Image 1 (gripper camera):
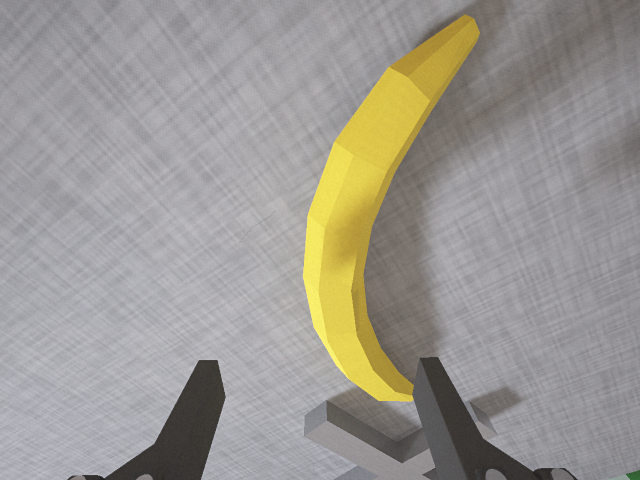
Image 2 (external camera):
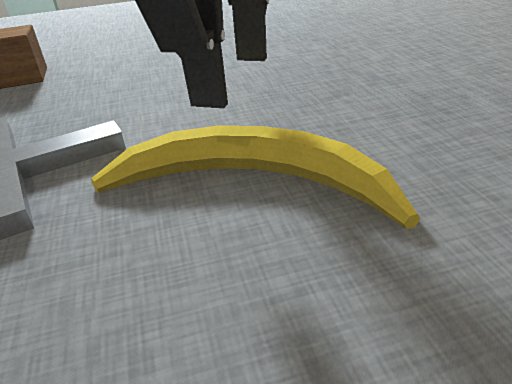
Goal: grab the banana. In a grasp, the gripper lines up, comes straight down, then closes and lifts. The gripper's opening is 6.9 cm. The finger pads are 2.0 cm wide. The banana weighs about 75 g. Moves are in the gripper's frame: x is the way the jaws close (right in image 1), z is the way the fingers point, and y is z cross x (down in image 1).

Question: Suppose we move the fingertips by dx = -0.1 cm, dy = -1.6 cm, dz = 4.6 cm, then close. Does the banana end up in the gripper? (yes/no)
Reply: yes
